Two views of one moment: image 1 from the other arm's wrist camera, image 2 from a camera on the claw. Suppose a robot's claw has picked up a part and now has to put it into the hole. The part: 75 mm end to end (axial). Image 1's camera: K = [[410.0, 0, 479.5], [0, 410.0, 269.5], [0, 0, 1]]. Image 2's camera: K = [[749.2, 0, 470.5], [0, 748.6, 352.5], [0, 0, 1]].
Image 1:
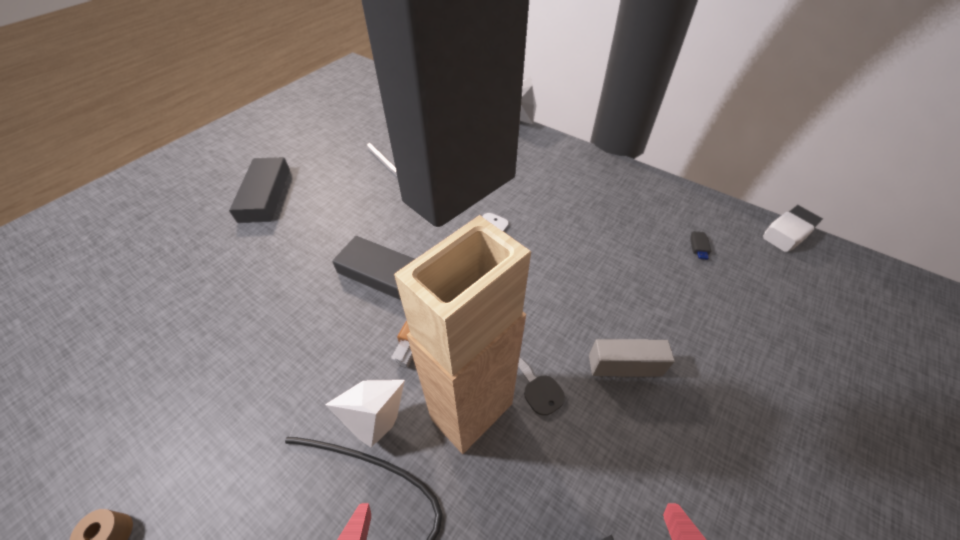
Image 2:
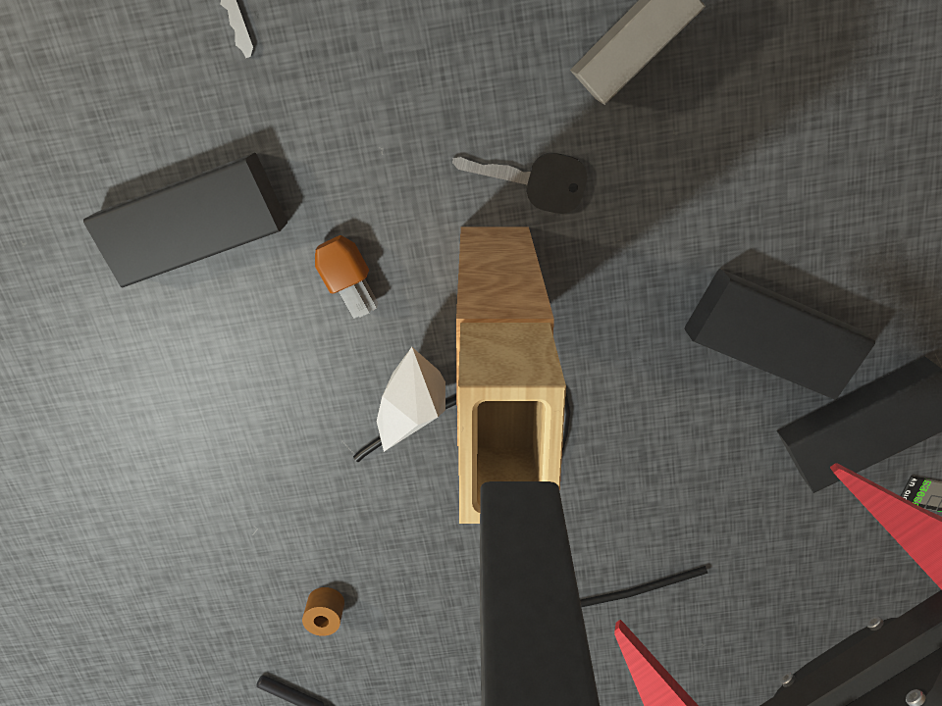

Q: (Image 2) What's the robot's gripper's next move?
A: It's lined up and straight, so push it straight in.
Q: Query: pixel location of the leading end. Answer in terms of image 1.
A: (460, 186)
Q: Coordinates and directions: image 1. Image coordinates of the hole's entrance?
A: (464, 261)
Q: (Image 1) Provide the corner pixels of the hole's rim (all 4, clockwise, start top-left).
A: (413, 273), (479, 226), (513, 250), (446, 303)
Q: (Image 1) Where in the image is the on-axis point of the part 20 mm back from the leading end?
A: (456, 126)
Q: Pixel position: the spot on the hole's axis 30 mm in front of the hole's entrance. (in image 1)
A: (460, 198)
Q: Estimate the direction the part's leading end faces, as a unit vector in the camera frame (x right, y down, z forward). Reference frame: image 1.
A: [0.00, 0.62, 0.78]
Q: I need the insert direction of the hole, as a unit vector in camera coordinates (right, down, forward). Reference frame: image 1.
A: [0.00, 0.62, 0.78]
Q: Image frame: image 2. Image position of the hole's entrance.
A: (510, 458)
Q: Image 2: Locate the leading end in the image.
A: (517, 542)
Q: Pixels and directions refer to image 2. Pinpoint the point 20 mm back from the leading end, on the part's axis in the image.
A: (523, 607)
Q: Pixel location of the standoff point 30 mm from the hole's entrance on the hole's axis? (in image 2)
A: (516, 529)
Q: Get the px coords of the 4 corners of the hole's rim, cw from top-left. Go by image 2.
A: (477, 403), (546, 403), (541, 510), (476, 510)
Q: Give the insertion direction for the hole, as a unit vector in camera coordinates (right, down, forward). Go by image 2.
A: [0.00, -0.41, 0.91]
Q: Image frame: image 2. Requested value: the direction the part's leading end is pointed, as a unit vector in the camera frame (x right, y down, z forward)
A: [0.00, -0.41, 0.91]
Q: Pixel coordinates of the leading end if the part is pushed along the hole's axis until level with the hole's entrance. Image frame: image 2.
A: (510, 458)
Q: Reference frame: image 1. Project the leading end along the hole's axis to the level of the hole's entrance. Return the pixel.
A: (464, 262)
